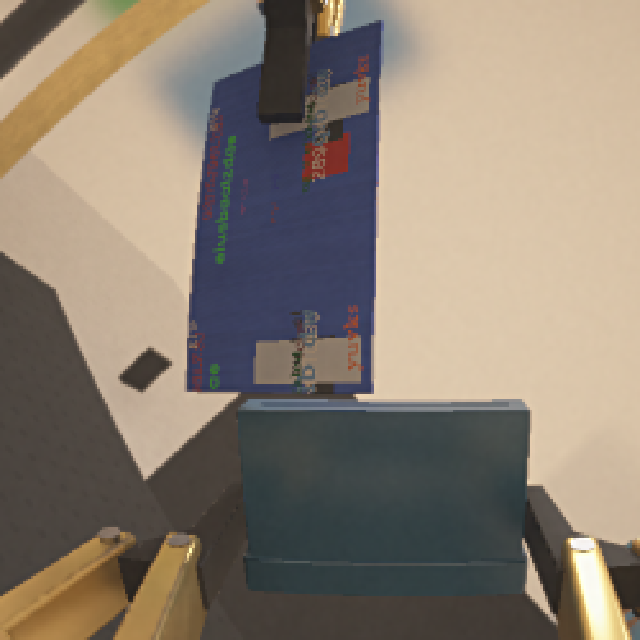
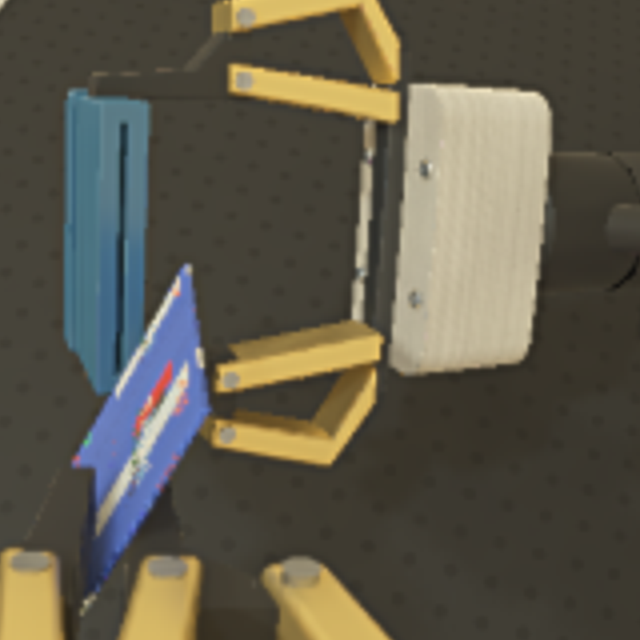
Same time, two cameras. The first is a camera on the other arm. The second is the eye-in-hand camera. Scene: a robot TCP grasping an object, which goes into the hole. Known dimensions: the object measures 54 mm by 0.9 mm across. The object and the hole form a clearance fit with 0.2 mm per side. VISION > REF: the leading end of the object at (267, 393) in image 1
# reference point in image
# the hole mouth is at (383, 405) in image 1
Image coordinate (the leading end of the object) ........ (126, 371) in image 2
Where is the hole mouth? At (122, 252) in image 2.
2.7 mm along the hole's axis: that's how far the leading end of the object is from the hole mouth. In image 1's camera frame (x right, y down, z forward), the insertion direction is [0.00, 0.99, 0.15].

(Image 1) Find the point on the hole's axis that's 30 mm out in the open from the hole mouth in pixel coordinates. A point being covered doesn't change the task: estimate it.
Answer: (382, 266)
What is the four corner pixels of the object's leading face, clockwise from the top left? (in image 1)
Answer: (189, 392), (365, 393), (368, 393), (191, 392)
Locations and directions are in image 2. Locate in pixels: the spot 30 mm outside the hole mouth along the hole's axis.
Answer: (152, 286)
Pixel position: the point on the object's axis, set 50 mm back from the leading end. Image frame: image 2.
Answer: (115, 466)
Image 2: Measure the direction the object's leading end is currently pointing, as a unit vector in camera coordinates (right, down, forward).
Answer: [0.00, -0.18, 0.98]
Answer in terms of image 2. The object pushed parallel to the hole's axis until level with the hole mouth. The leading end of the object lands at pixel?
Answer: (124, 367)
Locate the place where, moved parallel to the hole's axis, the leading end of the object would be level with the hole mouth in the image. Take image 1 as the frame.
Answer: (267, 405)
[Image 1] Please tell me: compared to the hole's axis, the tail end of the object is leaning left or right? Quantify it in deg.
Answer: right, 3°
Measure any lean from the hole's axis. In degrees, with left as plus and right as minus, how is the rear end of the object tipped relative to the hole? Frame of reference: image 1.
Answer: -3°
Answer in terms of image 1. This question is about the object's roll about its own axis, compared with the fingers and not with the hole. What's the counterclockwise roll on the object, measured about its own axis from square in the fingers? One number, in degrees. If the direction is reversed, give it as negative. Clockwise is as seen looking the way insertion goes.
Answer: -27
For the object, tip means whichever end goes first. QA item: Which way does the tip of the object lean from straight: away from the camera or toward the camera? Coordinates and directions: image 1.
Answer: The tip leans 13° toward the camera.
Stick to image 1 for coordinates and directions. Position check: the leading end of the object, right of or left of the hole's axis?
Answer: left
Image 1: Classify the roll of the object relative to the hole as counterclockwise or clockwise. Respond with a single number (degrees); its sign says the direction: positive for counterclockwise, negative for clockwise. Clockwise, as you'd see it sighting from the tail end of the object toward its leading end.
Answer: -27
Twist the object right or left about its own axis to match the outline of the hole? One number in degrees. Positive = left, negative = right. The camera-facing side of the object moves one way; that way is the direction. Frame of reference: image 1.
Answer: -27
